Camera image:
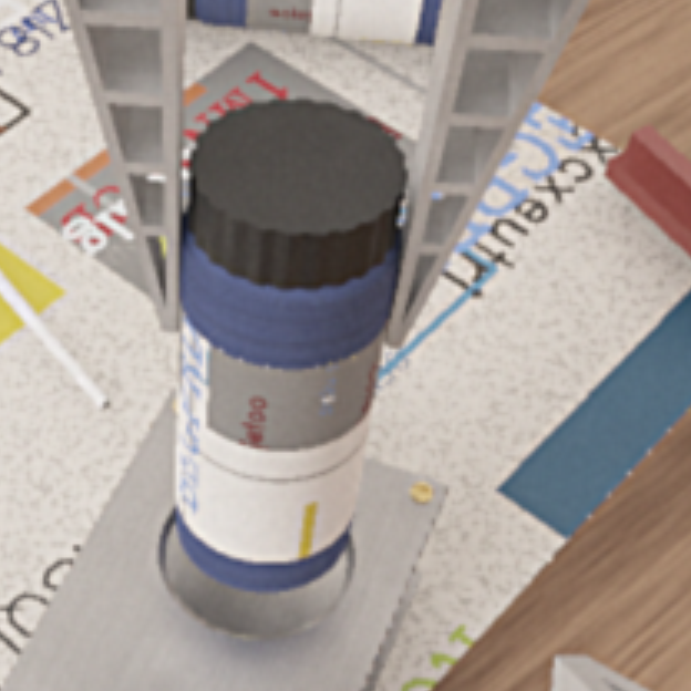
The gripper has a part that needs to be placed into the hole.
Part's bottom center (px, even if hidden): [262, 528]
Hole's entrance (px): [256, 553]
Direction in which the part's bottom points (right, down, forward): [-0.03, 0.59, 0.81]
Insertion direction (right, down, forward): [-0.02, 0.50, 0.87]
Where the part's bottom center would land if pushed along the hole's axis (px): [260, 547]
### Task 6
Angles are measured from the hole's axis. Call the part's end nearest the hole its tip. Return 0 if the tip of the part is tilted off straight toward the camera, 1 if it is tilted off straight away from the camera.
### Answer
0
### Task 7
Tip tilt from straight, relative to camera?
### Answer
6° toward the camera.
